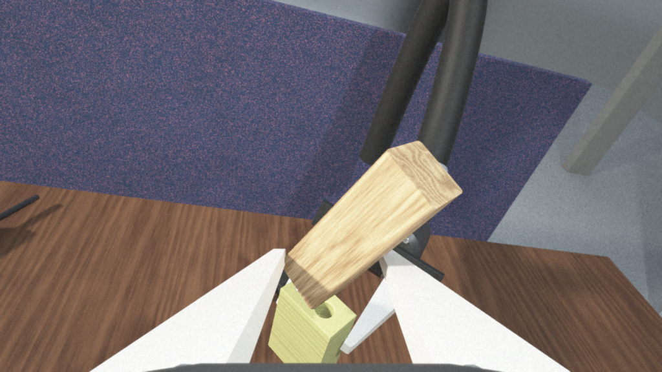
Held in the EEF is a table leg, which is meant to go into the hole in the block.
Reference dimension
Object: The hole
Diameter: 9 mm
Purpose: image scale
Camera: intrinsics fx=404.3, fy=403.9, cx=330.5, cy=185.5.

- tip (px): (301, 286)
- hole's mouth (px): (325, 309)
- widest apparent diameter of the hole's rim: 19 px
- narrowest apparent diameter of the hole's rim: 16 px
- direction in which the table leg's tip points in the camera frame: [-0.53, 0.60, 0.60]
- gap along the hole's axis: 16.4 mm
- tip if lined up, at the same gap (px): (332, 287)
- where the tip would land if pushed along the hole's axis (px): (295, 308)
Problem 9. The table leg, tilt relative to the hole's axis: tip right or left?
left
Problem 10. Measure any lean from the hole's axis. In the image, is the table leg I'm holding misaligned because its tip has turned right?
No
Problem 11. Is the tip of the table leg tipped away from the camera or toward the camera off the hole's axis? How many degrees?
away, 2°
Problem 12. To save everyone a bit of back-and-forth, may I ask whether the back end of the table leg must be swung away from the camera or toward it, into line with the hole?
Away
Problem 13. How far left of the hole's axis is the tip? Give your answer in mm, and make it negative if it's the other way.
13.5
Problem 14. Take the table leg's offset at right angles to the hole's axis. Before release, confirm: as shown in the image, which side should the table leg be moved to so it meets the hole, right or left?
Right
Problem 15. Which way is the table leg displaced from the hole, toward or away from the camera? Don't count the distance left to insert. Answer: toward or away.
toward
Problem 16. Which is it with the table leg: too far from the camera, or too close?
Too close to the camera, 4.4 mm.
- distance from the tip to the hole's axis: 14.2 mm
